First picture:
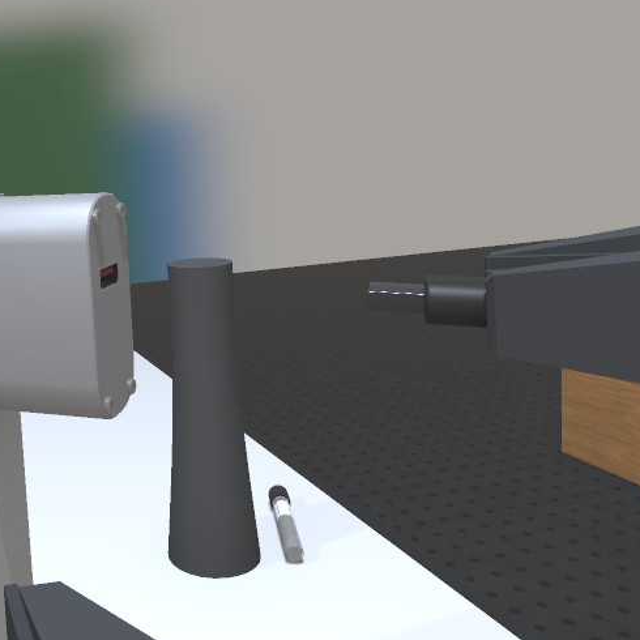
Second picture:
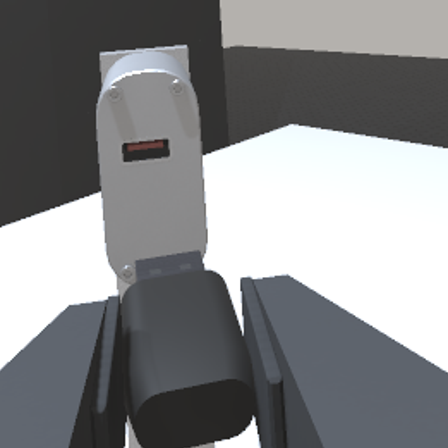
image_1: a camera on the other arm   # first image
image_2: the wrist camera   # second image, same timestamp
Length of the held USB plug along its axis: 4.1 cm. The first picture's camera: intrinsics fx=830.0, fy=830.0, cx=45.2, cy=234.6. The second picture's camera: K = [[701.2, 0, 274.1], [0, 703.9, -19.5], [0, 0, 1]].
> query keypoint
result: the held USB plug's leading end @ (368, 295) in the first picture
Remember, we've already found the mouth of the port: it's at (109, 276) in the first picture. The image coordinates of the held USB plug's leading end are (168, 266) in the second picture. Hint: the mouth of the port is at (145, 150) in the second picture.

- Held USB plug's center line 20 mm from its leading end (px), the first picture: (463, 300)
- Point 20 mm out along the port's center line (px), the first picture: (182, 276)
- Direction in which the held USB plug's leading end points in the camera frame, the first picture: [-0.92, -0.03, 0.40]
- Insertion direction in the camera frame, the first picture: [-0.90, 0.01, 0.44]
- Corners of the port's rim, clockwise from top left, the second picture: (121, 143), (168, 138), (170, 157), (122, 162)
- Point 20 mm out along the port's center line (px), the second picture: (146, 172)
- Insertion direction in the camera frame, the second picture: [-0.19, -0.03, 0.98]
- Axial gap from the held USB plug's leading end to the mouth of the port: 64 mm
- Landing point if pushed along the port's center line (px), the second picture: (159, 166)
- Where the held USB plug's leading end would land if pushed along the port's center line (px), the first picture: (114, 291)

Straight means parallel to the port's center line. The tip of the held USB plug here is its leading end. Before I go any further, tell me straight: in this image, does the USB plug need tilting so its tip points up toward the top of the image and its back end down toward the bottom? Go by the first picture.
No

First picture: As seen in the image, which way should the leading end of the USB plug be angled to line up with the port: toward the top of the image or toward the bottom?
bottom

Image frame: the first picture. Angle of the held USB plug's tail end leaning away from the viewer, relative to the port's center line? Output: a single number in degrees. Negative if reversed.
2.9

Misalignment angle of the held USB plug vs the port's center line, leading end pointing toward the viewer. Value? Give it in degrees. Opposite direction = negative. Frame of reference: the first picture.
2.9

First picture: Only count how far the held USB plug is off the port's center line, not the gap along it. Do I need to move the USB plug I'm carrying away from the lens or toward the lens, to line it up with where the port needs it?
I need to move it toward the lens.

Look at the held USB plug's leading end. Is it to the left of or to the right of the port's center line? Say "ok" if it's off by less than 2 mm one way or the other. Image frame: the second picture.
Right

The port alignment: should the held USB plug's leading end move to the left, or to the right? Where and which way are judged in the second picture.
Left
